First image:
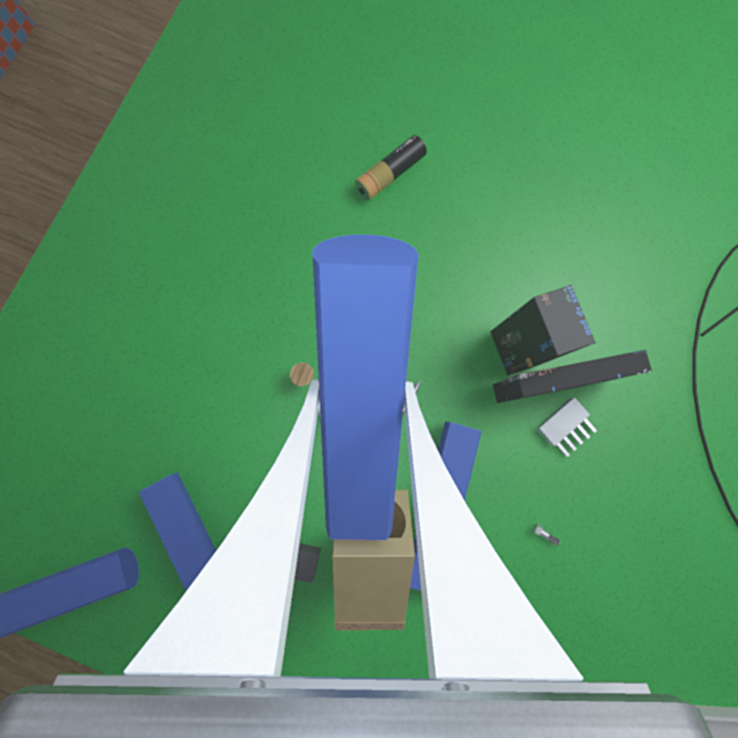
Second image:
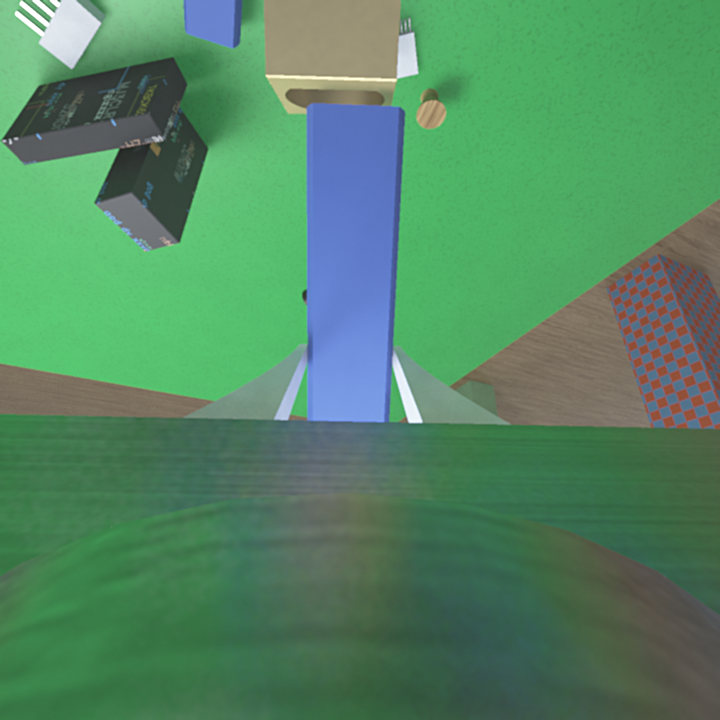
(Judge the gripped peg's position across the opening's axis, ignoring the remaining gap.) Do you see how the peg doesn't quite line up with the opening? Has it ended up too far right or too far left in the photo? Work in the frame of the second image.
It's ended up too far right.
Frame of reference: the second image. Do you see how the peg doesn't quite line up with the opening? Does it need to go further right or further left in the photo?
It needs to go further left.
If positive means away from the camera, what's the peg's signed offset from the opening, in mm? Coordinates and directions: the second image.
-4.8 mm
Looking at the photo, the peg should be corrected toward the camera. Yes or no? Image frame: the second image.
No
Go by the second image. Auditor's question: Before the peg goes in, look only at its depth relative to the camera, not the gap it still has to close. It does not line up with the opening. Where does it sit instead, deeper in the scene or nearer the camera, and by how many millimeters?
Nearer the camera, 4.8 mm
